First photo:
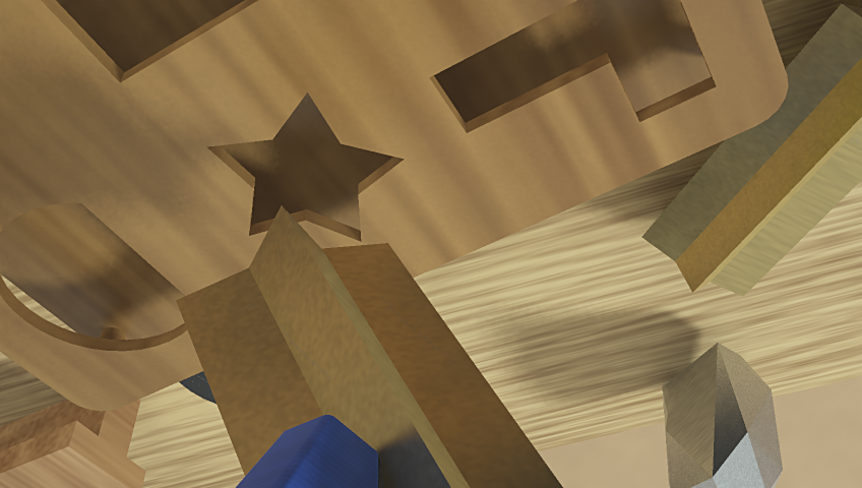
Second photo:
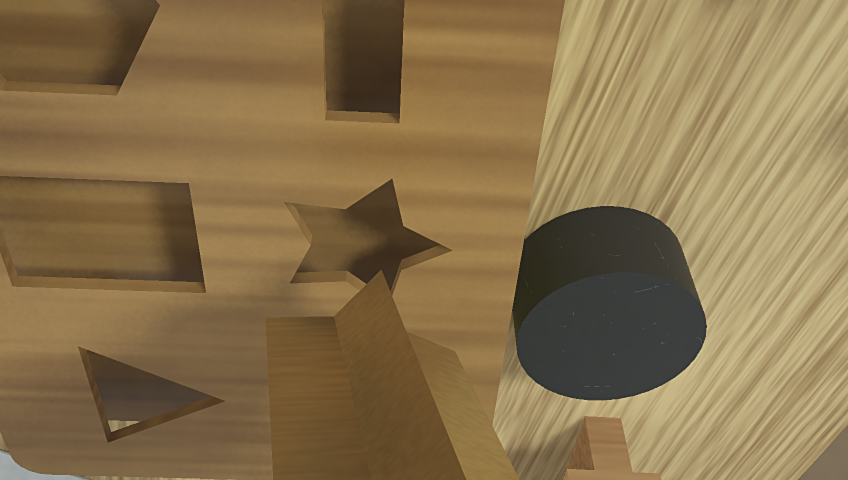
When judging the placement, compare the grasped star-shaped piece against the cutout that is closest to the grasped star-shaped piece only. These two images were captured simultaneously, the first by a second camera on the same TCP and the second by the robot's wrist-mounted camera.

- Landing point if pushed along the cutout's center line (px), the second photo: [363, 252]
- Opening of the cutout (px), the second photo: [361, 247]
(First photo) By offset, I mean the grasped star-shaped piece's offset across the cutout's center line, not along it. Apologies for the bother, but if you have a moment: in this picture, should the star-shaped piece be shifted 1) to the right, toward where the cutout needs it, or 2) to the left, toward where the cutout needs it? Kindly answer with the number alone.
1
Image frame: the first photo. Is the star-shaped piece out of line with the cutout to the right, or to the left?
left
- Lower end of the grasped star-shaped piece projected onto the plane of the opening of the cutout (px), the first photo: [301, 182]
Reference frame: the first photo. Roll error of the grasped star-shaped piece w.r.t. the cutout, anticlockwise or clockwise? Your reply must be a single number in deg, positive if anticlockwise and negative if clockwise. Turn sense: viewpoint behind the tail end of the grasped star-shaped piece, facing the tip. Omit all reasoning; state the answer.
3
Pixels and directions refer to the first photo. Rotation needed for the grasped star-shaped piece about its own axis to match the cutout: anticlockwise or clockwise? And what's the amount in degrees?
Clockwise, 3 degrees
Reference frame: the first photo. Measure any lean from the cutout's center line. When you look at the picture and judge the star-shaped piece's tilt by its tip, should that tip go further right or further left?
The tip should go further right.
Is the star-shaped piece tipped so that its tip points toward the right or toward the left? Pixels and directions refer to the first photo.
Its tip points toward the left.
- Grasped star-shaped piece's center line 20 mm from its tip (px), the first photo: [345, 402]
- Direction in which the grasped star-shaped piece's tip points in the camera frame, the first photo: [-0.44, -0.57, 0.69]
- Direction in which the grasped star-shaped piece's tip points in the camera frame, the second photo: [-0.19, -0.33, 0.93]
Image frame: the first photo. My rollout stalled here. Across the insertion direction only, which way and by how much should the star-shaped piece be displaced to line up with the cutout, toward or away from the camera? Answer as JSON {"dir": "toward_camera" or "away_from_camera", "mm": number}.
{"dir": "toward_camera", "mm": 1}
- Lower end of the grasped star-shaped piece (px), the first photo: [289, 297]
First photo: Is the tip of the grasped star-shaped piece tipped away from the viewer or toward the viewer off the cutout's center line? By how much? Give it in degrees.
Away, 7 degrees
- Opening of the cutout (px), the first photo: [306, 178]
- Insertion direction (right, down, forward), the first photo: [-0.04, -0.67, 0.74]
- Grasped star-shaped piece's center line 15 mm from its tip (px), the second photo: [368, 415]
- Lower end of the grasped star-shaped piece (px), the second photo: [355, 363]
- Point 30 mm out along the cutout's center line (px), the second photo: [350, 387]
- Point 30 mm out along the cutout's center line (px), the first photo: [291, 323]
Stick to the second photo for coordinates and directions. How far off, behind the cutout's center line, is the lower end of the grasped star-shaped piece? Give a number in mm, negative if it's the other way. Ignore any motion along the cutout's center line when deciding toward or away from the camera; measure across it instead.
1
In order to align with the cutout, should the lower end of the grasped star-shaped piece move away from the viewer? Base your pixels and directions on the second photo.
No
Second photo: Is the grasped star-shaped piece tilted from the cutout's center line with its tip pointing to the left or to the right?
Left
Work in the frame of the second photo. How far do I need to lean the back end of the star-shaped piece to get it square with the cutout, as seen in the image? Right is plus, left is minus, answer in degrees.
-8°
